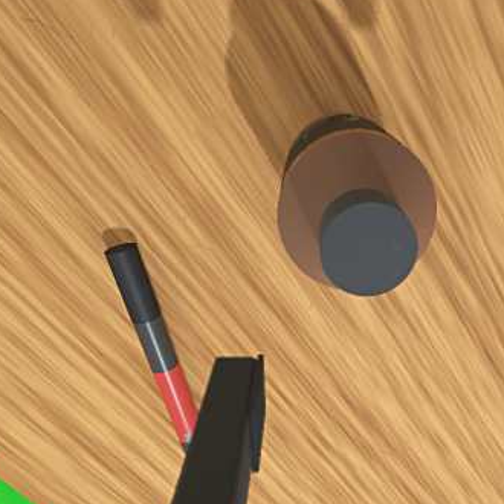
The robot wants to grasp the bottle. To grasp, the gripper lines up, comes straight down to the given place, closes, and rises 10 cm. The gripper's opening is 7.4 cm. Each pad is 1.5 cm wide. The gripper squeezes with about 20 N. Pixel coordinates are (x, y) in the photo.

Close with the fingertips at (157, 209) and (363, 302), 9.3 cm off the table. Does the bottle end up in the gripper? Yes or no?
No
